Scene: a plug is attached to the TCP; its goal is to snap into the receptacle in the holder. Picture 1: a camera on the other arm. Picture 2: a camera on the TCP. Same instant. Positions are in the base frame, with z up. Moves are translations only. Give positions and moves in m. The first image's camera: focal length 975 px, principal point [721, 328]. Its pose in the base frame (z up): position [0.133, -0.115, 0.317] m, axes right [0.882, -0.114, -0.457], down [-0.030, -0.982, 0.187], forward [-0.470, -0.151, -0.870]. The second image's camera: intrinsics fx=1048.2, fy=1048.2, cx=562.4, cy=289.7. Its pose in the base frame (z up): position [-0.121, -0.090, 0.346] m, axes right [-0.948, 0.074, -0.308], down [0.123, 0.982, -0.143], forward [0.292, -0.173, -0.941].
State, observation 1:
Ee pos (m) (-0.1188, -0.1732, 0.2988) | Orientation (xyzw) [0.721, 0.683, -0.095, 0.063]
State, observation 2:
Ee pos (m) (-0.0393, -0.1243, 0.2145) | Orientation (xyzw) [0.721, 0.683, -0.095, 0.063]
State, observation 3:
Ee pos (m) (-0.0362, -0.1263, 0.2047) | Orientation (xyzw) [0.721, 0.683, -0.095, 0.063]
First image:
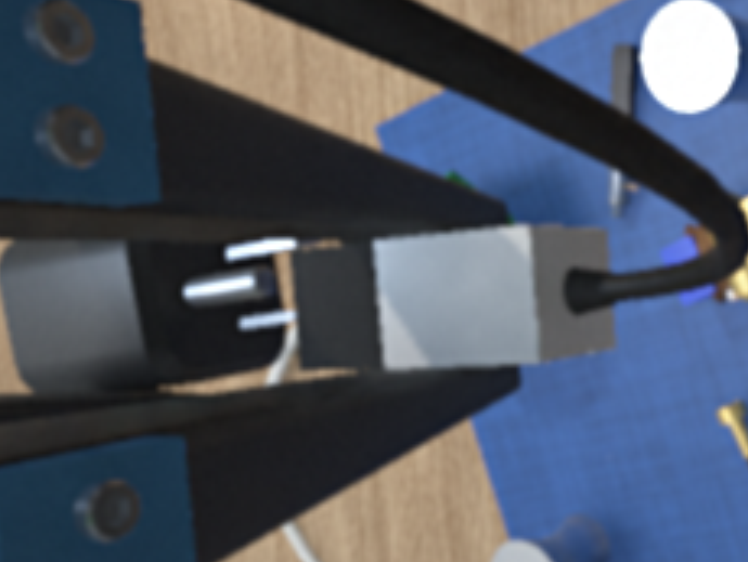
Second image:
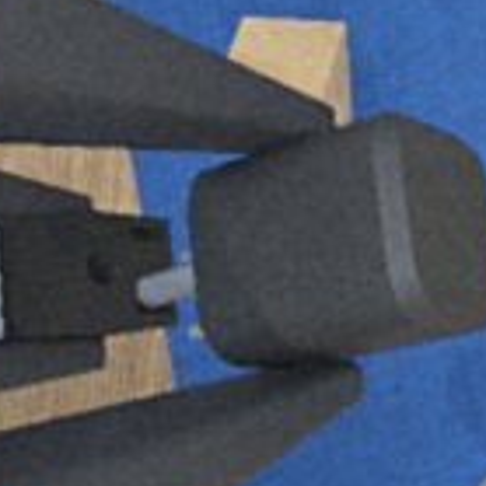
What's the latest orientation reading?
[0.721, 0.683, -0.095, 0.063]
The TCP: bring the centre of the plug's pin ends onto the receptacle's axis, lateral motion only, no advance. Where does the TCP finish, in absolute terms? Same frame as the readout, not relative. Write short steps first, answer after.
Now at (-0.0362, -0.1263, 0.2047)
Move by (0.0000, -0.0057, -0.0003)
x: -0.0362 + 0.0000 = -0.0362
y: -0.1263 - 0.0057 = -0.1320
z: 0.2047 - 0.0003 = 0.2044
=> (-0.0362, -0.1320, 0.2044)
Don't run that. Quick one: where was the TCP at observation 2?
(-0.0393, -0.1243, 0.2145)
